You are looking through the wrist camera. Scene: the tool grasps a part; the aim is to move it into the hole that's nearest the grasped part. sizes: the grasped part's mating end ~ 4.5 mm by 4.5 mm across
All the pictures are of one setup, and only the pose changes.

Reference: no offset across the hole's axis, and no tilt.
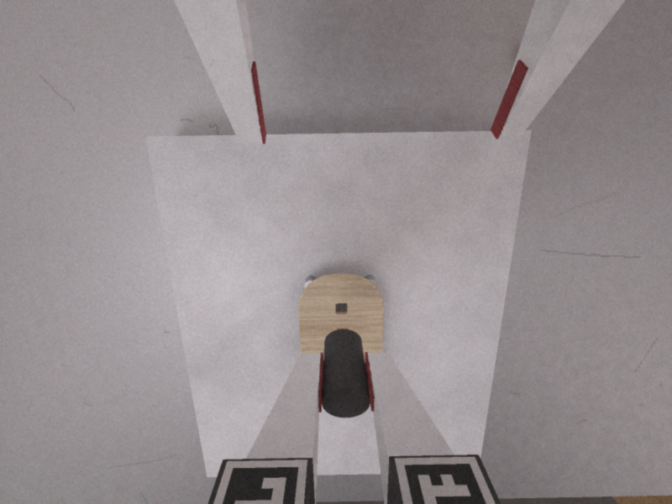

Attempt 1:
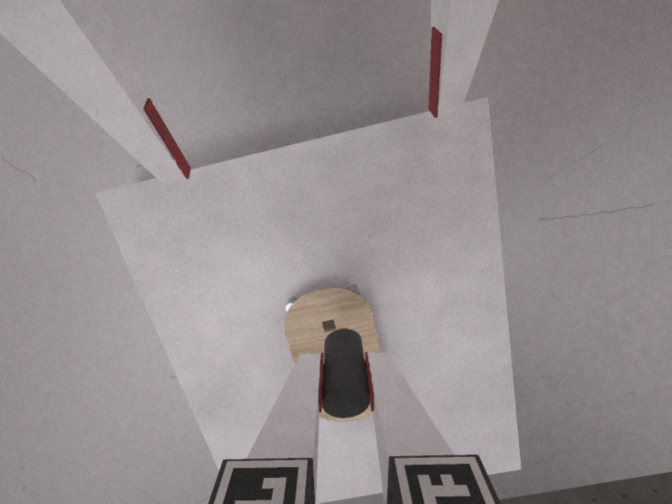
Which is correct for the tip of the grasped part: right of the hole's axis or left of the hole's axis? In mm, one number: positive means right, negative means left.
5

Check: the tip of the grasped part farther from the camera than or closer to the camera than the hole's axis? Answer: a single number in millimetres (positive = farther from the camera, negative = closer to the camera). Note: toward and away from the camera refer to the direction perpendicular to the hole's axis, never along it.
-3

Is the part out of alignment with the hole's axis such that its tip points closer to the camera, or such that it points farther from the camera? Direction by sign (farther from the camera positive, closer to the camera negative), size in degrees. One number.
-0.5
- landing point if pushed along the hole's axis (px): (342, 320)

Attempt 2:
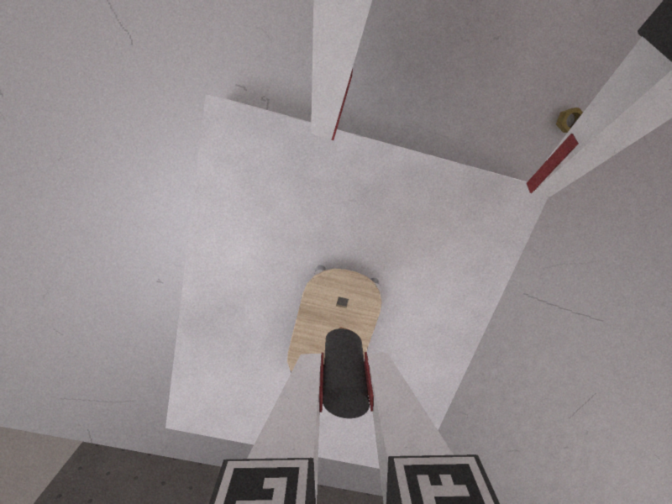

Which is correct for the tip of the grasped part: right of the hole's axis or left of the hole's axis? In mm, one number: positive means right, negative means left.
0

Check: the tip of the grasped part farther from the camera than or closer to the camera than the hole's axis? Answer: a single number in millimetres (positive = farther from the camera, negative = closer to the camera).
-3

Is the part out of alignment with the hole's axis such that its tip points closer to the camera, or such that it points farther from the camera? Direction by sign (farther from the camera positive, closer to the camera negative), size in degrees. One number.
1.2
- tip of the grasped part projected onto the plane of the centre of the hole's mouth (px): (342, 296)
